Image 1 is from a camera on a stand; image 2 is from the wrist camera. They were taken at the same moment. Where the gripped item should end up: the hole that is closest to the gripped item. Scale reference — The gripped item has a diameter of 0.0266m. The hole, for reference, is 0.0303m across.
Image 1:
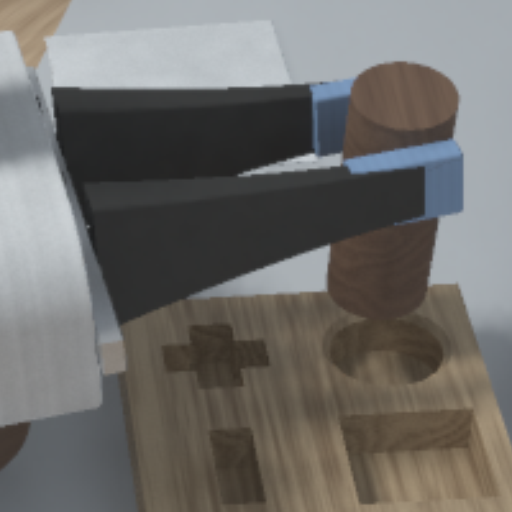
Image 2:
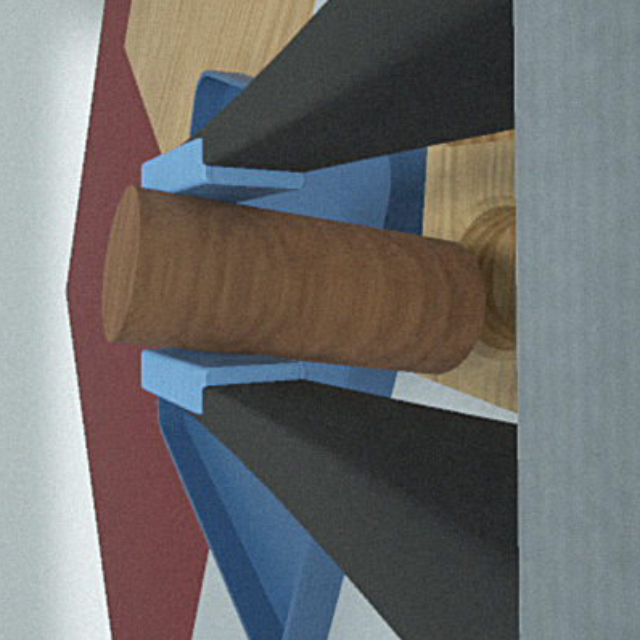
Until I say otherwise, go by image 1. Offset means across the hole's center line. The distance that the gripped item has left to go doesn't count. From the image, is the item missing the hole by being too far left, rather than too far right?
Yes

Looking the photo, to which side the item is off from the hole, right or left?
Left

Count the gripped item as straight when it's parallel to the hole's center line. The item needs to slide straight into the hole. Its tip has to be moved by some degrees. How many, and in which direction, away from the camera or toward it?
7 degrees, toward the camera.

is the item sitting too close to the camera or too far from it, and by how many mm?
too far from the camera, 4.6 mm

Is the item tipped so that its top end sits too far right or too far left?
right

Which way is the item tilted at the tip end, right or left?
Left
